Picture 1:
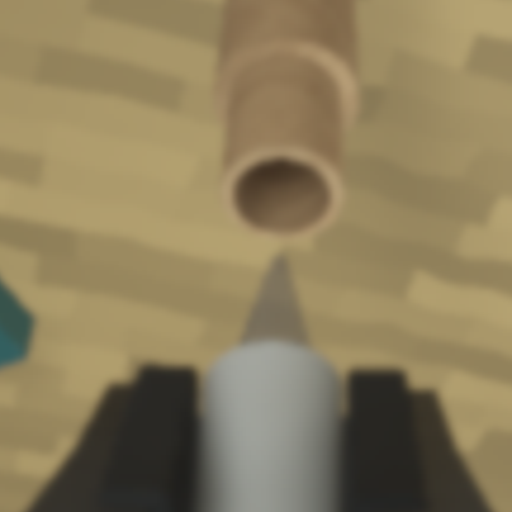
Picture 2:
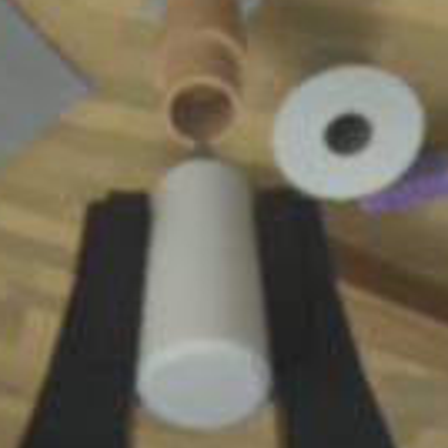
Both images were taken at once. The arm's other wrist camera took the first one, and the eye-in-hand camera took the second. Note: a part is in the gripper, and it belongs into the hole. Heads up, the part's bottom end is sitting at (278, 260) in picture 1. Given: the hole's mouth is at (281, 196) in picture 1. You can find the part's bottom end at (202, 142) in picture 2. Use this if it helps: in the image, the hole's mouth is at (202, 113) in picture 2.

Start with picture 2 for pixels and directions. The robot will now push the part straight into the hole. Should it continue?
Yes. It's lined up and straight, so guide it straight in.
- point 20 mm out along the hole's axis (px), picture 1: (276, 324)
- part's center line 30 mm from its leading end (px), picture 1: (269, 487)
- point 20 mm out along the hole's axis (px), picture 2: (202, 169)
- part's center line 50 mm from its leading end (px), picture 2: (204, 341)
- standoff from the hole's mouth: 10.7 mm
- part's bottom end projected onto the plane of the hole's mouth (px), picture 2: (202, 114)
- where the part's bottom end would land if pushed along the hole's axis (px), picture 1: (281, 195)
